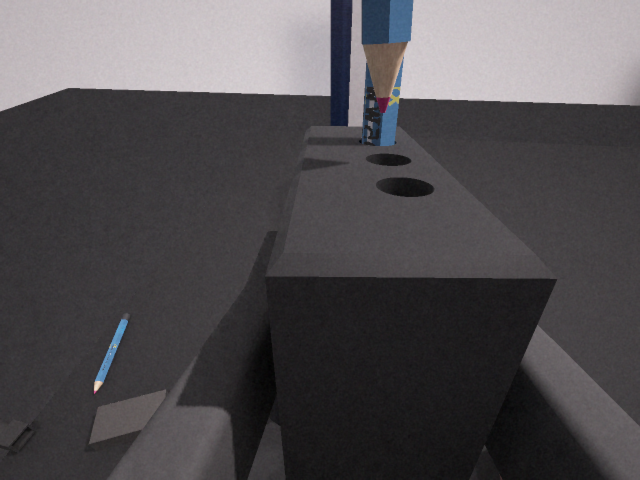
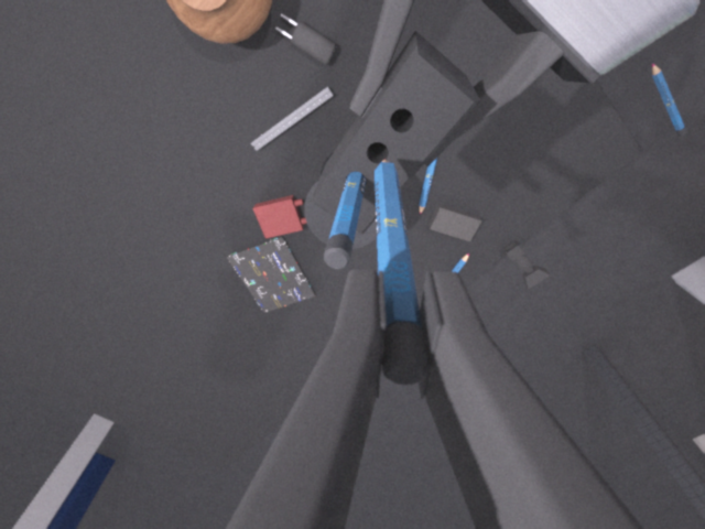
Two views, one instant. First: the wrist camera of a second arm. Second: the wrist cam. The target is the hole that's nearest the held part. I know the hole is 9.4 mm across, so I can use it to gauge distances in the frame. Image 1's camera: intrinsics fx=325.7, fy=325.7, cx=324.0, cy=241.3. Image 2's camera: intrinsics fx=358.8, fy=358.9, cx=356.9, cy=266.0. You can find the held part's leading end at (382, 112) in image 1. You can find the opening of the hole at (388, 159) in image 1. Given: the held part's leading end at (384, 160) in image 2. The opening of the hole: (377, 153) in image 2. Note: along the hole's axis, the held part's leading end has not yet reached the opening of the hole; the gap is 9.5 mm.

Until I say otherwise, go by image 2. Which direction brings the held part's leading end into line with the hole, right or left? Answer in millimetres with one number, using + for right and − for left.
-3
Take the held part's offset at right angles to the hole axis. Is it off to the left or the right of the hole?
right
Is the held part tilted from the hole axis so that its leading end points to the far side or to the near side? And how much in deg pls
1° to the far side
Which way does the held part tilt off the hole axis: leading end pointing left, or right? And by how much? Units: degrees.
5° left
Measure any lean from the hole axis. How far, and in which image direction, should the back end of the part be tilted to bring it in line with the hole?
5° to the left
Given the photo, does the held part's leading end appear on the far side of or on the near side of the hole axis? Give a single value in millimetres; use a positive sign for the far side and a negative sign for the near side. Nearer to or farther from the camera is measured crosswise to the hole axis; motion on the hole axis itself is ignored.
-1
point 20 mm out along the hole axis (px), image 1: (399, 47)
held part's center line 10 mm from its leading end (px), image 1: (384, 50)
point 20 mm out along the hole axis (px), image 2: (374, 173)
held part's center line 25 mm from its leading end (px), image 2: (387, 189)
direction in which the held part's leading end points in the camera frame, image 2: [0.02, -0.63, 0.78]
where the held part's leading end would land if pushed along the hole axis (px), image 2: (385, 151)
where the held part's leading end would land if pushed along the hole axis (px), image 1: (378, 162)
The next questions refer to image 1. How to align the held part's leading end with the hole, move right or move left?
right
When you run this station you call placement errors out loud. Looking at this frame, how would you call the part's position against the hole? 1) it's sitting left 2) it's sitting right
1
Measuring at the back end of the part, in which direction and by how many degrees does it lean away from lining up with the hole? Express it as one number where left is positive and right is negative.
+3°
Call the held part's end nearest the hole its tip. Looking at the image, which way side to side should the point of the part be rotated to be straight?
Left
